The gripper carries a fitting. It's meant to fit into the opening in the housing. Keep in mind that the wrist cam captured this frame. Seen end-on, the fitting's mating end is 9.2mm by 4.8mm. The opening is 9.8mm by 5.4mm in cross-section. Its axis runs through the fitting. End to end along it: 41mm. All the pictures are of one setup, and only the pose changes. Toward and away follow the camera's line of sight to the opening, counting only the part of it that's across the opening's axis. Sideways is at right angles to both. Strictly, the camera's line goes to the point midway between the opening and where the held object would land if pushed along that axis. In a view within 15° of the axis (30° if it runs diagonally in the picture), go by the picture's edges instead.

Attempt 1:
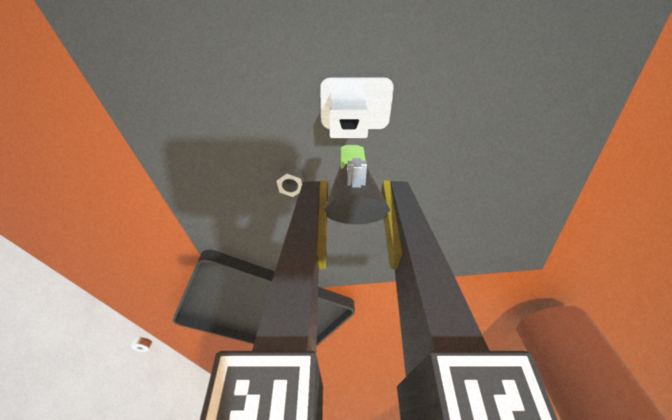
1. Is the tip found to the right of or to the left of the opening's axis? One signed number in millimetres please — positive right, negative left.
0
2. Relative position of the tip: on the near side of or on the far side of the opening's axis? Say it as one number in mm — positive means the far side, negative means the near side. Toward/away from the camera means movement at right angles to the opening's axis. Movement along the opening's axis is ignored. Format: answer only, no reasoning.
0
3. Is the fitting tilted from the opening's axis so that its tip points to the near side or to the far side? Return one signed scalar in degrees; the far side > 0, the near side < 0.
0

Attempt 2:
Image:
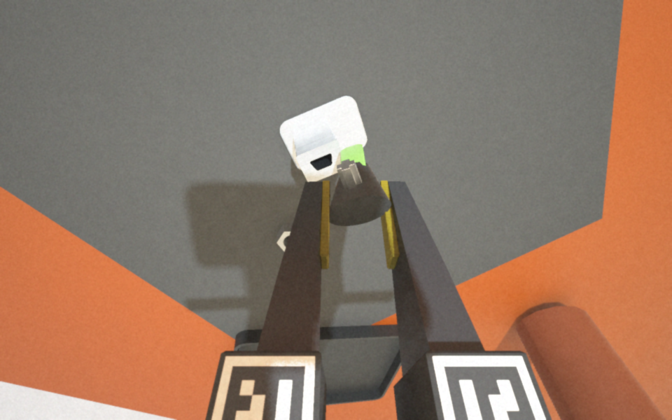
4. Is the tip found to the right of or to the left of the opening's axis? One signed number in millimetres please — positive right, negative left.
14
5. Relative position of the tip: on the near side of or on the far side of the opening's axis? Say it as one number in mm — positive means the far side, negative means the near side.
-1
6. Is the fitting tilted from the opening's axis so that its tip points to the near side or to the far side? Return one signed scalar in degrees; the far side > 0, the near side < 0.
-1

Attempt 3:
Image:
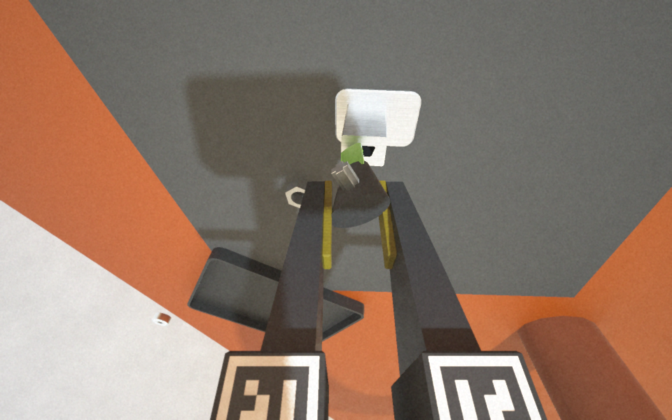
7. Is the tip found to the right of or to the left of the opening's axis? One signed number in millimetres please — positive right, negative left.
-4
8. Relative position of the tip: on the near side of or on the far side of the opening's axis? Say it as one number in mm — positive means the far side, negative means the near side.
-1
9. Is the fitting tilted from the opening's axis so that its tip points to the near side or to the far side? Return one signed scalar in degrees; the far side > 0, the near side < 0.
6

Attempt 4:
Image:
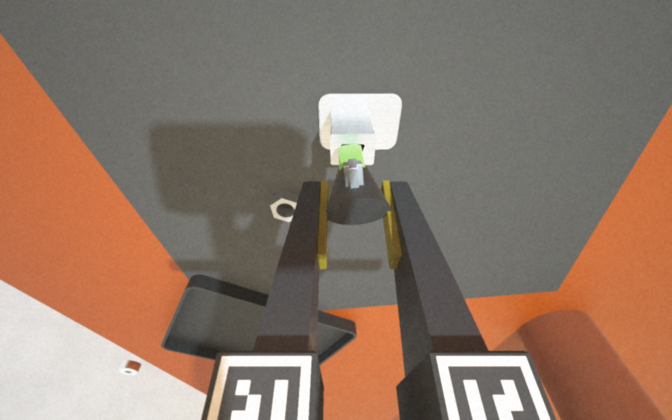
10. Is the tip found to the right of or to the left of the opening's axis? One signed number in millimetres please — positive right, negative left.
-1
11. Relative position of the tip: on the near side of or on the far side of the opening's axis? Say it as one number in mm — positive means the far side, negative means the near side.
-1
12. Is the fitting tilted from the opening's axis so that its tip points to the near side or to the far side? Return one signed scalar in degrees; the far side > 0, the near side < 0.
-1

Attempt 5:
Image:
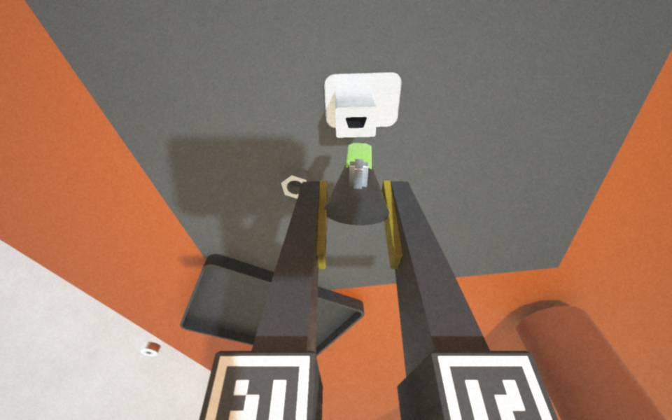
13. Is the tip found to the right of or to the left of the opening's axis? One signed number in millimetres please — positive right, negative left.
0
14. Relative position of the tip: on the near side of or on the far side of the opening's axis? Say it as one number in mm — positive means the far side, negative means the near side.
2
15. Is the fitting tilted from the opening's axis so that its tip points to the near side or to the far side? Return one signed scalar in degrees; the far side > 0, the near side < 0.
-1
